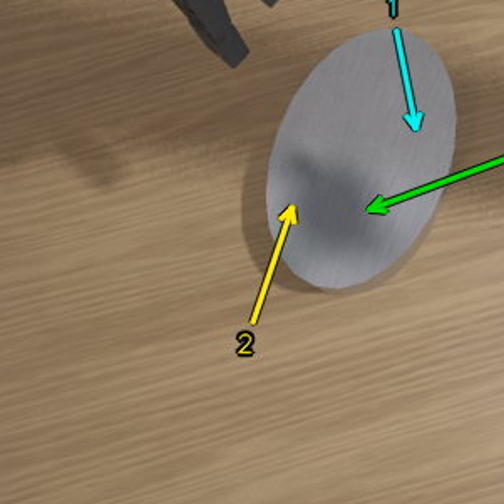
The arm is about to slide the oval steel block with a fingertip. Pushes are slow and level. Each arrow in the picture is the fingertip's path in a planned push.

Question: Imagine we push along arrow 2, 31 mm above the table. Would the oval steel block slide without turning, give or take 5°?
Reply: No.
